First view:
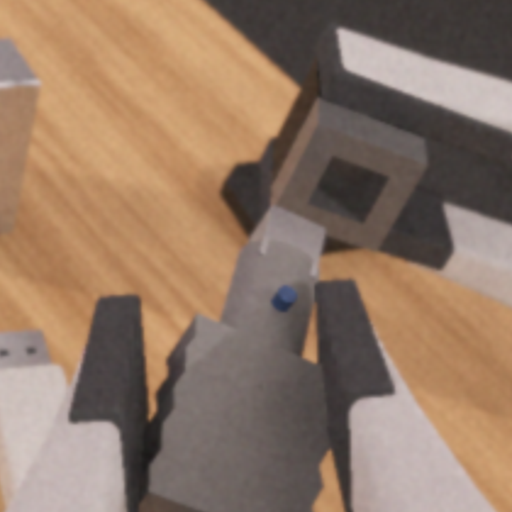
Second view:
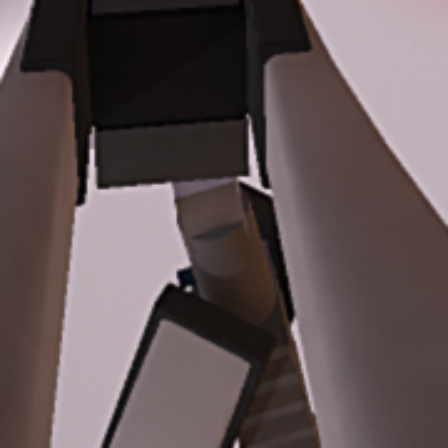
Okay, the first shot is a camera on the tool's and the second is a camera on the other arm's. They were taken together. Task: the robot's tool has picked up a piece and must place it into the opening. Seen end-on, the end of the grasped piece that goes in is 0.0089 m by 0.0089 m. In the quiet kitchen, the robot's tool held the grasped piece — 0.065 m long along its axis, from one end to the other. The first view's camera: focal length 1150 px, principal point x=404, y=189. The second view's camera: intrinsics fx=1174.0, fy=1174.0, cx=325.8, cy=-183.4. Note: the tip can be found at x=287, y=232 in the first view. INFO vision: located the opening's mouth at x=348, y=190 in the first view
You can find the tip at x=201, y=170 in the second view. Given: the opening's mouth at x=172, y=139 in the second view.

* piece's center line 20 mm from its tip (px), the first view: x=262, y=332
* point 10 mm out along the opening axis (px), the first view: x=350, y=226
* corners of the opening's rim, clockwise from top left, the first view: x=332, y=155, x=390, y=177, x=363, y=224, x=306, y=203
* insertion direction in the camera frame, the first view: [-0.07, -0.56, 0.83]
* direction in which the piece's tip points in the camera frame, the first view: [0.10, -0.68, 0.73]
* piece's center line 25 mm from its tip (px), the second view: x=239, y=295
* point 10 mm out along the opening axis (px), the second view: x=174, y=203
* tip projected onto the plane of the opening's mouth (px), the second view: x=198, y=102
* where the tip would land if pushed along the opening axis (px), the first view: x=288, y=190

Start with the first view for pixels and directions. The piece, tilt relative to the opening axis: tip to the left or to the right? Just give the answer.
right

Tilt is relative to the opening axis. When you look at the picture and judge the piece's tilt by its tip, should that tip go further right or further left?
The tip should go further left.

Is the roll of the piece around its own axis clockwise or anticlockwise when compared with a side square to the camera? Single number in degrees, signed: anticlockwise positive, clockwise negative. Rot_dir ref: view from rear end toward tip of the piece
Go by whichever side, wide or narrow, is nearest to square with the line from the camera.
-15

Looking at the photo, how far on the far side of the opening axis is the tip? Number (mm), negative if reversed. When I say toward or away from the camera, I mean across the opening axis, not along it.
0

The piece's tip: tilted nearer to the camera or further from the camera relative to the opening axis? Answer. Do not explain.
nearer

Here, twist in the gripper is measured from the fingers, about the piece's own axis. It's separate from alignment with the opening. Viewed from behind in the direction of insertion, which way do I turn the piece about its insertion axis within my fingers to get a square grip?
Anticlockwise

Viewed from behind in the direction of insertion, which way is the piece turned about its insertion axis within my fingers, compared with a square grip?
Clockwise

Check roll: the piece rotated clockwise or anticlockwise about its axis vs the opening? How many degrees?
clockwise, 3°
